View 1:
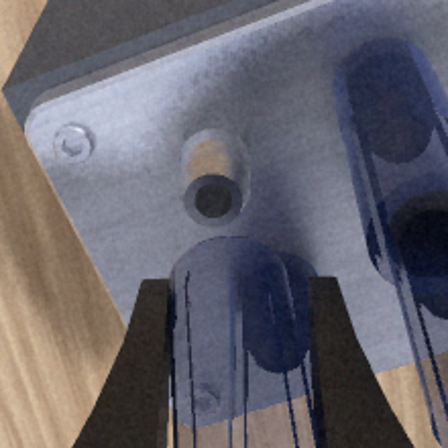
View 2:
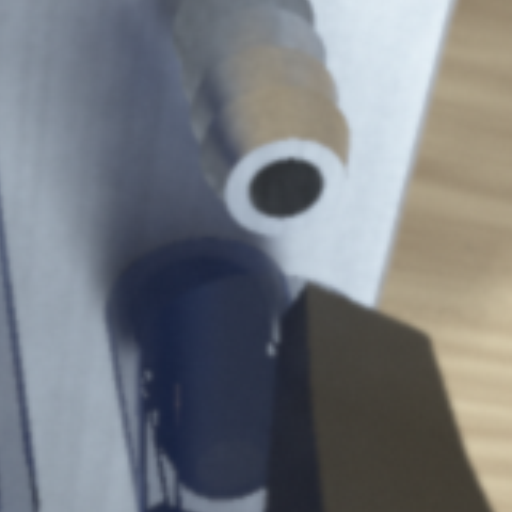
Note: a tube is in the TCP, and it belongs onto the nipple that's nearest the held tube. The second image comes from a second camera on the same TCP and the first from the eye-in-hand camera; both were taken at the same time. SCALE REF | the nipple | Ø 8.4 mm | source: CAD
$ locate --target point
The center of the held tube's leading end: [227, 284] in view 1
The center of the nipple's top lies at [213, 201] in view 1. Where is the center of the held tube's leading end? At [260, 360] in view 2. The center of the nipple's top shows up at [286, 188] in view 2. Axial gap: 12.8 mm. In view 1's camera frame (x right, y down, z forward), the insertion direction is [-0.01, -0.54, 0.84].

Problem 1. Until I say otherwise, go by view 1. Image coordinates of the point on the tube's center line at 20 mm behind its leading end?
[243, 419]

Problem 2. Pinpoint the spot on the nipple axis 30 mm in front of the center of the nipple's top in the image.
[208, 354]

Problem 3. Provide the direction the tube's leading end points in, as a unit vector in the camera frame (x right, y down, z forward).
[-0.08, -0.62, 0.78]

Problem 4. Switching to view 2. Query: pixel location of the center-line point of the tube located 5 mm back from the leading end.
[265, 434]

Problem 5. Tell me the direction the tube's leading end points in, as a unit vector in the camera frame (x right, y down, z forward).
[-0.06, -0.75, 0.66]

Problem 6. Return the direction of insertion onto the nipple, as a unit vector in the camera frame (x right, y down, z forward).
[-0.17, -0.73, 0.66]

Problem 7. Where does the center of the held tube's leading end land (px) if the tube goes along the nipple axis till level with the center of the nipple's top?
[220, 193]

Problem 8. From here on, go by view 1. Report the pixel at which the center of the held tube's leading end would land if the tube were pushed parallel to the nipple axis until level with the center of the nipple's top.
[228, 226]

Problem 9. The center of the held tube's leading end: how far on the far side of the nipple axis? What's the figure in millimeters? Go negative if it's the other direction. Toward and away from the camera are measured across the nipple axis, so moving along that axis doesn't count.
3.1

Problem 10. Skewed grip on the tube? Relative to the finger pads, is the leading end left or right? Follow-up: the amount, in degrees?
left, 3.7°

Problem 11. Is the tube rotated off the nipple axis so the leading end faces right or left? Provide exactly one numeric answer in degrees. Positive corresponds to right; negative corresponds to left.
-3.9

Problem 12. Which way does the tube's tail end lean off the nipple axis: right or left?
right

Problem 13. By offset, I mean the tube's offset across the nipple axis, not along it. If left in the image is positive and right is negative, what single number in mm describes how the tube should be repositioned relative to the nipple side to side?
+1.7 mm

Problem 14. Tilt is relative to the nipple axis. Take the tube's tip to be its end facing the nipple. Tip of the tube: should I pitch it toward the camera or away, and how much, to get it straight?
Away, 5.2°

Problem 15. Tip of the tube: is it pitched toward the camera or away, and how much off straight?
Toward, 5.2°

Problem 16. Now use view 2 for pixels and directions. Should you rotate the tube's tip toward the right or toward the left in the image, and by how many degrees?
Toward the left, 6.5°
